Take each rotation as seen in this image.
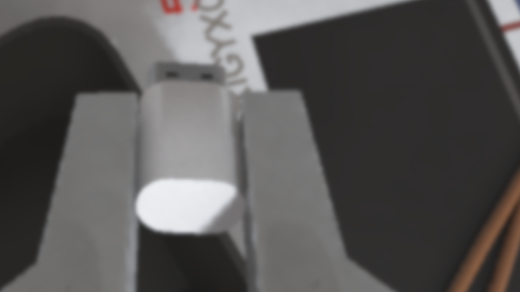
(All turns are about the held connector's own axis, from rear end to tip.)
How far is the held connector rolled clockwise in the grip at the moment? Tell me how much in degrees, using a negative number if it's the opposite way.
4.9
